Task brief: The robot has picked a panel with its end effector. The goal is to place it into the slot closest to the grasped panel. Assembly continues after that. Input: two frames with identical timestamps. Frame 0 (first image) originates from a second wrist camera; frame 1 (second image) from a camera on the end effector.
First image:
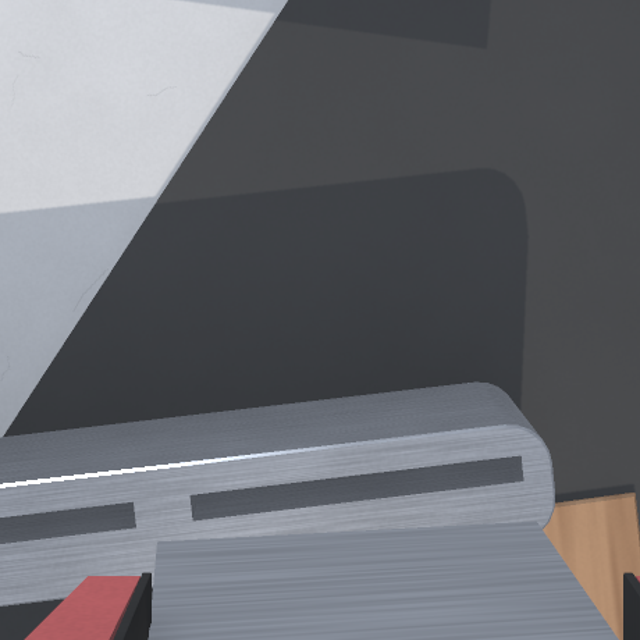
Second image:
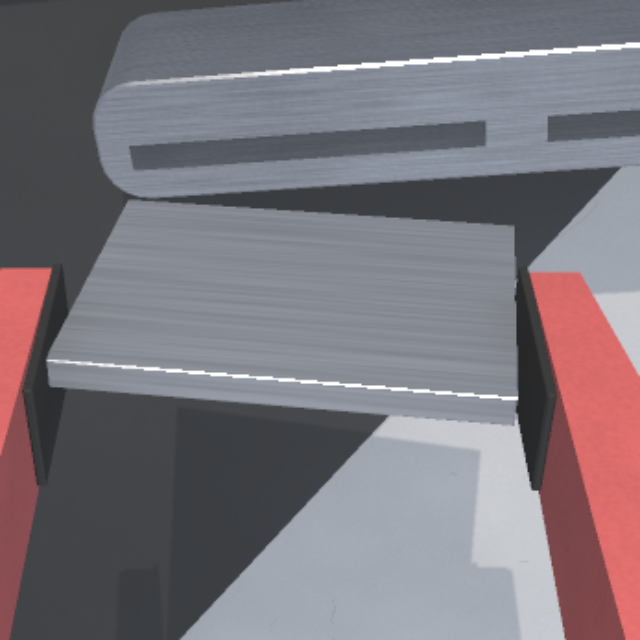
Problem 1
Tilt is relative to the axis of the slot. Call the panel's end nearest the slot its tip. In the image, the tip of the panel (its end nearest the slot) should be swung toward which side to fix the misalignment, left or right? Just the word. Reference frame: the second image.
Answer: left
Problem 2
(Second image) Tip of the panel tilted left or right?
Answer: Right
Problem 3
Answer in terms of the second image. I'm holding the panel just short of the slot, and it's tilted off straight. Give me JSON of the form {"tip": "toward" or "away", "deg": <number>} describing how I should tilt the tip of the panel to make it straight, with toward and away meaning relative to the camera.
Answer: {"tip": "toward", "deg": 3.8}
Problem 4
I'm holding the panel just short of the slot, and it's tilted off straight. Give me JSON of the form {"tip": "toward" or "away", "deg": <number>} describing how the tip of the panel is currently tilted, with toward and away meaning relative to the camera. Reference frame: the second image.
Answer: {"tip": "away", "deg": 3.8}
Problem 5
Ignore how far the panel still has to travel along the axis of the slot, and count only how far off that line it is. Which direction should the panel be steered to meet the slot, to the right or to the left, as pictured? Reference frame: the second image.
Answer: It should be steered to the left.
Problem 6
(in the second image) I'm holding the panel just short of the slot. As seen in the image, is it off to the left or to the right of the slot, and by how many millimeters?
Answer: To the right, 3 mm
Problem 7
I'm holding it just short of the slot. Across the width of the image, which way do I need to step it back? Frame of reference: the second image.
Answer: To the left.
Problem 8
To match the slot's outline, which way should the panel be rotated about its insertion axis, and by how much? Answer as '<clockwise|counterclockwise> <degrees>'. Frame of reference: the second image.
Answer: counterclockwise 6.1
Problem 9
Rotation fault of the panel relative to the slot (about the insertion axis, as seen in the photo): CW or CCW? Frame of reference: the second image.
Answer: CW
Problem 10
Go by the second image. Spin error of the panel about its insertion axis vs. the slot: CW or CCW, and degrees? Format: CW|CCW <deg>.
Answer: CW 6.1
